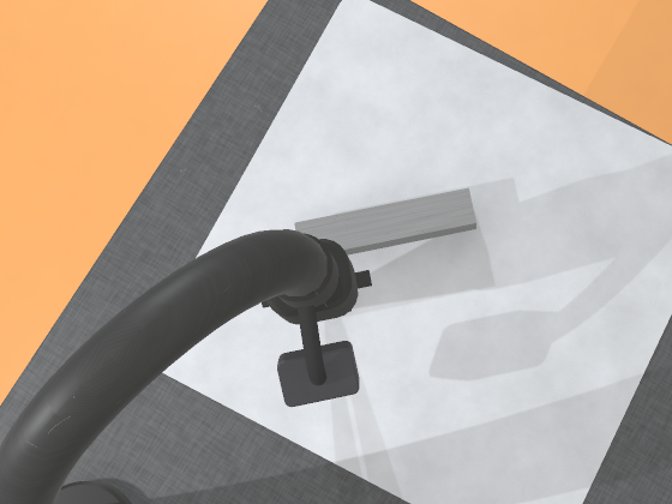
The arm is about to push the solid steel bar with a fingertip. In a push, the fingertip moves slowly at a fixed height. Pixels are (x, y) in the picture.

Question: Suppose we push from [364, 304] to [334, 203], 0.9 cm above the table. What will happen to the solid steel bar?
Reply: It slides, and turns clockwise by about 40° (seen from above).
